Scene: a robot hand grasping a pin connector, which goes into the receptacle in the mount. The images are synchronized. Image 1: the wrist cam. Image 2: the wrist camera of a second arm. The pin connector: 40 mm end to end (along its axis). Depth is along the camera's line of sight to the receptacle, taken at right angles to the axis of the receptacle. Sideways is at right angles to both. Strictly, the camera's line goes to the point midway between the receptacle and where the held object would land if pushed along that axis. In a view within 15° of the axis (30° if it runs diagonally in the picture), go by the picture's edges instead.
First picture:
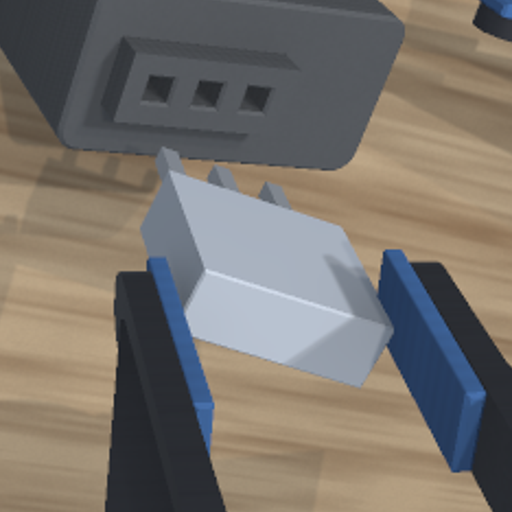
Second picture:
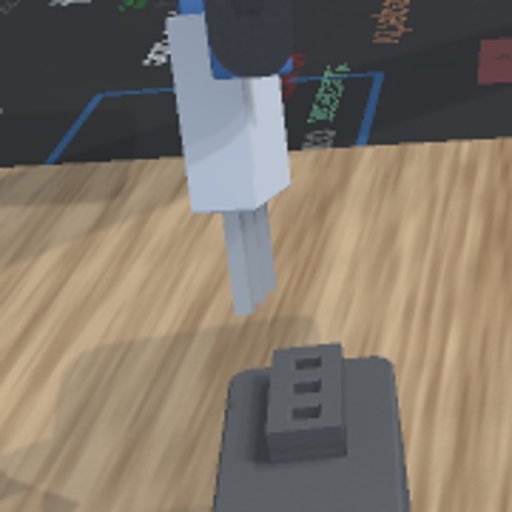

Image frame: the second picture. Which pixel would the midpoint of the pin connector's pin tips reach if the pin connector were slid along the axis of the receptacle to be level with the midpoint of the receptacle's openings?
(271, 381)
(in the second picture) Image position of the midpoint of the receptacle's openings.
(305, 385)
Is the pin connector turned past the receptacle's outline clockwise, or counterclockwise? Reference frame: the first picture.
clockwise
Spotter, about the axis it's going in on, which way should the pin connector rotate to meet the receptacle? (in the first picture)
Counterclockwise
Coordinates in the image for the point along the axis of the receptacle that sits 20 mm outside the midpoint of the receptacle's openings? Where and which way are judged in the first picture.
(267, 167)
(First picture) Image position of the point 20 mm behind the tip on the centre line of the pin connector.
(248, 246)
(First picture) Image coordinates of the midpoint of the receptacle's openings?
(208, 96)
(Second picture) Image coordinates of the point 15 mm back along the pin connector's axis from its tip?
(244, 197)
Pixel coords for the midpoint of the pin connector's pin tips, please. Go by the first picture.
(218, 174)
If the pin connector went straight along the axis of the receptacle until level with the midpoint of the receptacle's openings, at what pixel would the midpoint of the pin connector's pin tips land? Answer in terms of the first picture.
(181, 126)
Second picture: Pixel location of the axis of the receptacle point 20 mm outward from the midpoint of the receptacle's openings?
(285, 262)
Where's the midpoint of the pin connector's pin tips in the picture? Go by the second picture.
(256, 301)
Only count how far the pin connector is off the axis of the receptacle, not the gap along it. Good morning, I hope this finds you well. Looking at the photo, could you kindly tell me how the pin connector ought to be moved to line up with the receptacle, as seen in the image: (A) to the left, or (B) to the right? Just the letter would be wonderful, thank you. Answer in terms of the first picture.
B
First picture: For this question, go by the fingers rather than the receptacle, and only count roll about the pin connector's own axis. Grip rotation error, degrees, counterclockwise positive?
-21°
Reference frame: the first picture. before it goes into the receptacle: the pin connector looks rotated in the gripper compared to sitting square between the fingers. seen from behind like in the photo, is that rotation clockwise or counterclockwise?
clockwise
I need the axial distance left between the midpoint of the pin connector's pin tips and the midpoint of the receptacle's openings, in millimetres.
13 mm
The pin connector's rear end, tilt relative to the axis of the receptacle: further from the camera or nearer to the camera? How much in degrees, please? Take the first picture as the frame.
nearer, 11 degrees
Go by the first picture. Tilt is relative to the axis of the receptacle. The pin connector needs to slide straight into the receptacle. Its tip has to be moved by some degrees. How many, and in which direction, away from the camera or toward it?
11 degrees, toward the camera.
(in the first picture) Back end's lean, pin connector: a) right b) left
b
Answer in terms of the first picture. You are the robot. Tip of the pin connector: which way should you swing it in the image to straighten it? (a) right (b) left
b
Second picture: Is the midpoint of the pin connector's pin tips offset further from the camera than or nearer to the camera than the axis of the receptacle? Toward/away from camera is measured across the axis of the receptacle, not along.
further
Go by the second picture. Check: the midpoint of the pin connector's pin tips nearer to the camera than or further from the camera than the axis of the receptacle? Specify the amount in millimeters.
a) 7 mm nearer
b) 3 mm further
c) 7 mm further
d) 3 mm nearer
b
